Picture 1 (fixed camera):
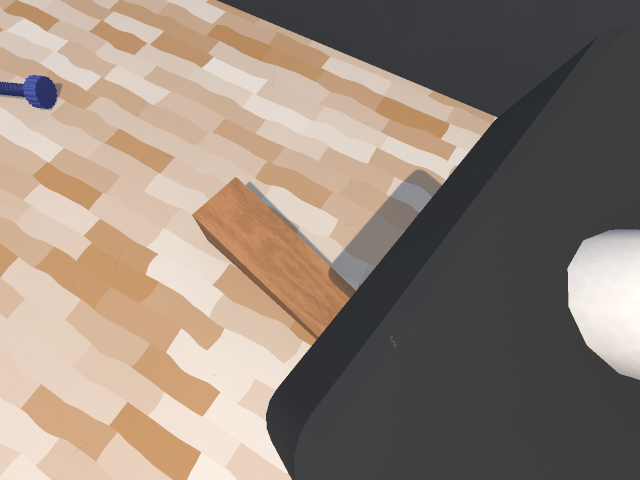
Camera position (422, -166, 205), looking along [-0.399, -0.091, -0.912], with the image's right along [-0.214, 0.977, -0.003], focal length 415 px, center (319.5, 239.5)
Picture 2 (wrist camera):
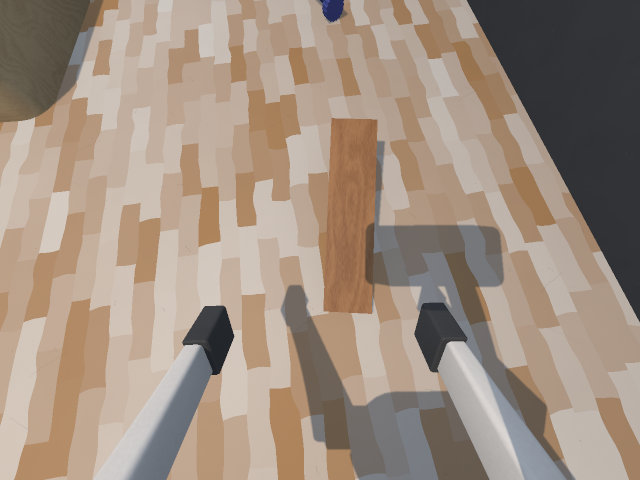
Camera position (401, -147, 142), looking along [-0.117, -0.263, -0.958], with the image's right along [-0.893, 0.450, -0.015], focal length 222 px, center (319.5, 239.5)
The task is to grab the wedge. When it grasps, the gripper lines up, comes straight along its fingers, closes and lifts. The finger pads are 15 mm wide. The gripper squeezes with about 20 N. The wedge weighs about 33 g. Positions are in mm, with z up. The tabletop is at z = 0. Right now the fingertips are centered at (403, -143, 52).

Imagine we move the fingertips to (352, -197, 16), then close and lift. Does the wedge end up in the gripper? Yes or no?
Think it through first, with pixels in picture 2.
Open fingertips: (300, 197) and (414, 195)
Their height above the table: 16 mm
Way in: clear.
The fingers overlap it by 9 mm from their tips.
Width at the pads: 28 mm
Once gripped, the pads press on it head-on.
Weight: about 33 g
Center of mass: (350, 194)
The pads can hold that.
Answer: Yes
